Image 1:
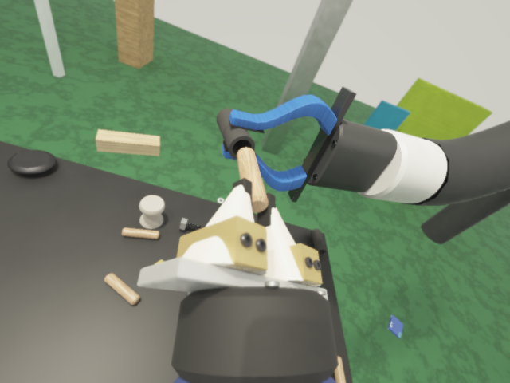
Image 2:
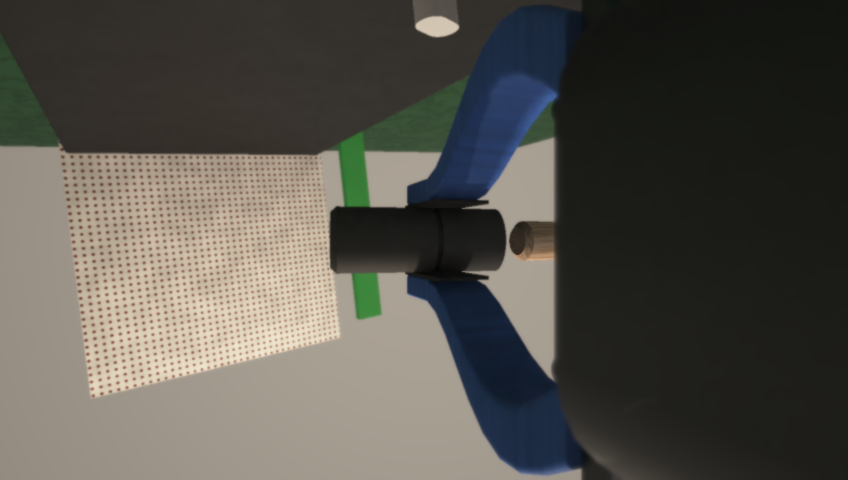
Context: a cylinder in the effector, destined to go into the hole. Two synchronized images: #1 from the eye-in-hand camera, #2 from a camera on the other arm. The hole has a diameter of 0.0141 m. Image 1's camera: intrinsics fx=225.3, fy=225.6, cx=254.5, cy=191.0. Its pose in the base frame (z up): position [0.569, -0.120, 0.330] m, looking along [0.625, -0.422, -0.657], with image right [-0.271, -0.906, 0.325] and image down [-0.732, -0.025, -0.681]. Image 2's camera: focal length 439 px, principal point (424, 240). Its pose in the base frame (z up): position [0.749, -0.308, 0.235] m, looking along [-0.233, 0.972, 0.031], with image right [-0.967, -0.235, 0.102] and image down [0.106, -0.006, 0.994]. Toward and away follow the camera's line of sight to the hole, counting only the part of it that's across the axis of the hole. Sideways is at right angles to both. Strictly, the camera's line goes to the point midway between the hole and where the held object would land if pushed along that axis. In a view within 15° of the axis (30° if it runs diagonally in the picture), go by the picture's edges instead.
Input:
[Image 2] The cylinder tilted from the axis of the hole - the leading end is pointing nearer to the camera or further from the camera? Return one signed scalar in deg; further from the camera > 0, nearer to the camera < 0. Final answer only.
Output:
-9
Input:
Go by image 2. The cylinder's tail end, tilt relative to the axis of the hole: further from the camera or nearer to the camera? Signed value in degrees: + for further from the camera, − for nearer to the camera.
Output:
9
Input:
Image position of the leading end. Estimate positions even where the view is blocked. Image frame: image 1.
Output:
(245, 154)
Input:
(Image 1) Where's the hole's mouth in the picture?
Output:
(242, 148)
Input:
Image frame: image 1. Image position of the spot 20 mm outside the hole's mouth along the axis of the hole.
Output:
(250, 164)
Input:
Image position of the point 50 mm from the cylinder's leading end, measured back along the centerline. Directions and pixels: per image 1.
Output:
(256, 204)
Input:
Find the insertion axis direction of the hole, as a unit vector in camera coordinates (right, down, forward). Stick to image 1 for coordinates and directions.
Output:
[-0.30, -0.66, 0.69]
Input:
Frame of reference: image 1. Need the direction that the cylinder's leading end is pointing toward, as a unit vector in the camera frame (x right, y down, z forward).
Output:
[-0.15, -0.65, 0.74]
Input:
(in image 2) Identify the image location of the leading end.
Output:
(517, 241)
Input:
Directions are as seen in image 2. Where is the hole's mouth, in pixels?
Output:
(493, 240)
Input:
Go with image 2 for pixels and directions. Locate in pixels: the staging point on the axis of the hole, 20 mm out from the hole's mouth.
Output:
(551, 240)
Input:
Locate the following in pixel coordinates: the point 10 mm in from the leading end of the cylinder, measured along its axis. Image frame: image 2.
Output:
(542, 240)
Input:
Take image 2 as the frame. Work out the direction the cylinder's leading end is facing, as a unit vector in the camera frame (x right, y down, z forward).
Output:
[-0.92, 0.01, -0.39]
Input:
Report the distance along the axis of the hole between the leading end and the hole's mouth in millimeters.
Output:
8.0 mm
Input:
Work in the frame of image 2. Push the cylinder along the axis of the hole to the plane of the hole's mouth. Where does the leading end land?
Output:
(493, 241)
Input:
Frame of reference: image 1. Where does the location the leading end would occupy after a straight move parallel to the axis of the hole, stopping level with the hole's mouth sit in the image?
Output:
(242, 148)
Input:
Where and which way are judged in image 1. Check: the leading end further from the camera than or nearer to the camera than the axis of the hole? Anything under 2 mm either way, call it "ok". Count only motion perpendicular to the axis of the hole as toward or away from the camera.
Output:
ok
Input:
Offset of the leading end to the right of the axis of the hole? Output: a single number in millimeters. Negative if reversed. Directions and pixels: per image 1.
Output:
0.3
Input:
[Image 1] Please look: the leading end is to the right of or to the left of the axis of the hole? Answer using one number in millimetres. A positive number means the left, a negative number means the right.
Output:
-0.3
